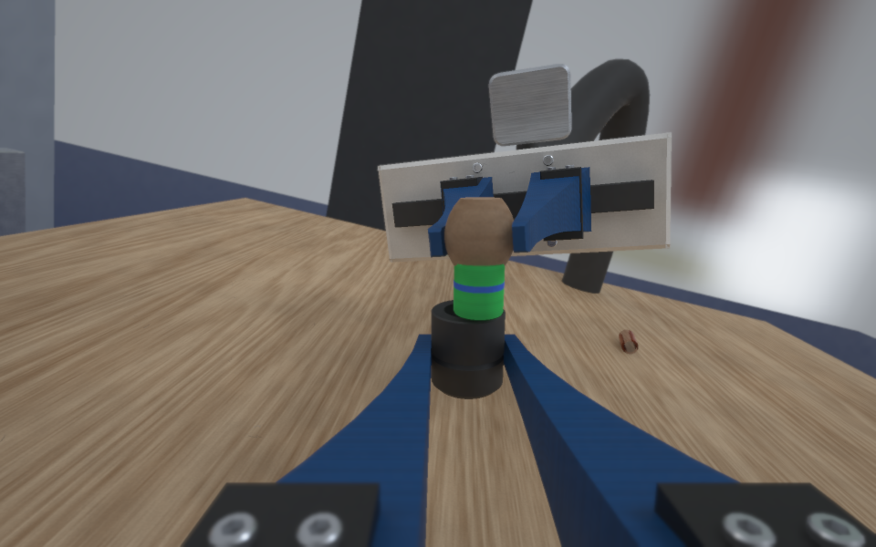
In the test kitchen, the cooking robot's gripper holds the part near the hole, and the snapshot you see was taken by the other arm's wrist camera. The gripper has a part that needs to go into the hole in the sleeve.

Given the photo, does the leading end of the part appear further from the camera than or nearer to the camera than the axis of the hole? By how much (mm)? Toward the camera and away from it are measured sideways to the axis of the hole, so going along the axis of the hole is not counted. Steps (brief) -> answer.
Leading end at [478, 311], hole at [468, 309]
Gap along the axis ≈ 1.3 mm
Pushed straight in, it lands at [478, 316]
Its miss has a component of 6.4 px nearer to the camera
Scale that way ≈ 1.14 px/mm
Offset = 6.4 / 1.14 = 5.6 mm
Answer: nearer, 5.6 mm

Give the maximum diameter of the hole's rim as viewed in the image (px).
48 px

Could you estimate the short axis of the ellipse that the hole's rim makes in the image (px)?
16 px

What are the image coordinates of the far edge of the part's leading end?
[478, 304]

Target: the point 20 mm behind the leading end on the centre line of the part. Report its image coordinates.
[479, 241]

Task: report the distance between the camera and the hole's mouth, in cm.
13.0 cm

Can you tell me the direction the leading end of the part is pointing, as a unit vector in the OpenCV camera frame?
[0.00, 0.97, 0.24]

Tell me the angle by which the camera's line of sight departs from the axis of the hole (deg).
71°

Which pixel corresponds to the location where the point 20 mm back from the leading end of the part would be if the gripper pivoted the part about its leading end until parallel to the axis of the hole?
[479, 241]

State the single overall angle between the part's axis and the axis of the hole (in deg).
0°
